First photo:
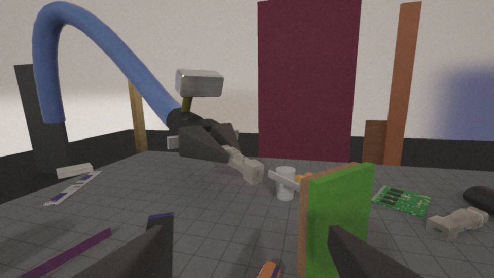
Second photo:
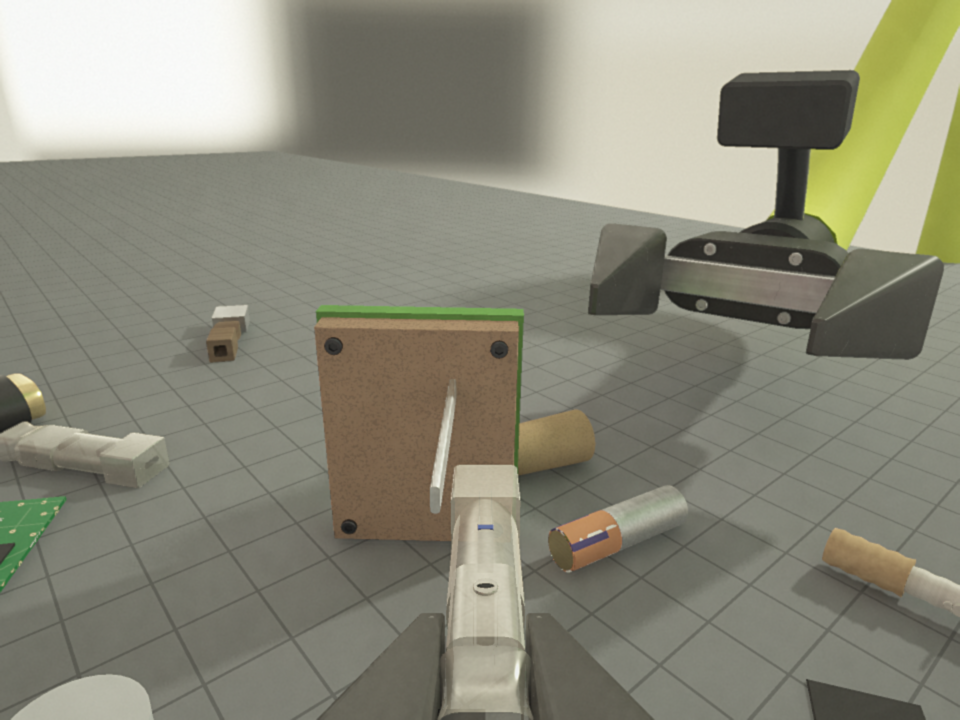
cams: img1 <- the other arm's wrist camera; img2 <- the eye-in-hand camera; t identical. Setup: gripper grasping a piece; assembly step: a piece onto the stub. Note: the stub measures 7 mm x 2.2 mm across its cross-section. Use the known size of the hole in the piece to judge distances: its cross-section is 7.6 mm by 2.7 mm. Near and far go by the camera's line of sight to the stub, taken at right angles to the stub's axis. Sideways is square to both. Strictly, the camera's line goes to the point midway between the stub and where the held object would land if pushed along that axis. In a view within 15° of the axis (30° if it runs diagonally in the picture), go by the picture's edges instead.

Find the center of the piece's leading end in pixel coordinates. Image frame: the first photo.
(258, 174)

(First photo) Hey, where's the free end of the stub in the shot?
(268, 173)

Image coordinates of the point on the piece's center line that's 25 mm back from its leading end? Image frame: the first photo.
(243, 164)

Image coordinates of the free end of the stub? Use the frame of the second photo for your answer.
(435, 500)

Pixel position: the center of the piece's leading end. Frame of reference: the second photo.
(485, 503)

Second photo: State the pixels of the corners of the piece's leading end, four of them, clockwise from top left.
(454, 464), (516, 464), (515, 540), (455, 540)

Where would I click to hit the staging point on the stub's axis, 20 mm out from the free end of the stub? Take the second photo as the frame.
(425, 561)

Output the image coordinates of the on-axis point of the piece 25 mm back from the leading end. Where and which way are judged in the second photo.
(485, 571)

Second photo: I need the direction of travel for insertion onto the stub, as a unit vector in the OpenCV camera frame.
[0.02, -0.39, 0.92]

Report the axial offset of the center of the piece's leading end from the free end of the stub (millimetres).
1.7

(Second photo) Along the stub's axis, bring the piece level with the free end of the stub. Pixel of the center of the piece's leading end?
(485, 498)

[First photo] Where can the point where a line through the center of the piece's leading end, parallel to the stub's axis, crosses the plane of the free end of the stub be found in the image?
(259, 175)

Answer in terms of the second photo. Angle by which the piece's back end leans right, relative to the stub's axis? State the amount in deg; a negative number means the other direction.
0

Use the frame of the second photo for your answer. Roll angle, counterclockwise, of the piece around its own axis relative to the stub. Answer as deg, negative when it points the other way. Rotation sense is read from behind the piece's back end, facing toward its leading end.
1

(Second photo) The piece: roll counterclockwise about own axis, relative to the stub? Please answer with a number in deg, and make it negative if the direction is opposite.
1

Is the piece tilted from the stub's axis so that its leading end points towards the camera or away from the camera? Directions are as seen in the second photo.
away

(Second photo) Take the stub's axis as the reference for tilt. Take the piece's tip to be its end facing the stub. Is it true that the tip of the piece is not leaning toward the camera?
Yes

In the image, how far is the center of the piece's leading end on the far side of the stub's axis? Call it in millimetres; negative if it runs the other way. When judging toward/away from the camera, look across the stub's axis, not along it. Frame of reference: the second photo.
-1.6

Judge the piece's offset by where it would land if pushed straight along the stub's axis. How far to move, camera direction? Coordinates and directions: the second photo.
1.6 mm away from the camera.

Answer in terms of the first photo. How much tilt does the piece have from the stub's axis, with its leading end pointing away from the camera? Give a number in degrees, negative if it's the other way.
5

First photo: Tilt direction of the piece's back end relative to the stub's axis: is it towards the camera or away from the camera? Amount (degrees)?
5 degrees towards

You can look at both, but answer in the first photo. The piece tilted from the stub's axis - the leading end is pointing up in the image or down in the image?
down

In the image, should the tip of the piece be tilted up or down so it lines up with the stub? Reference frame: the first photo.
up
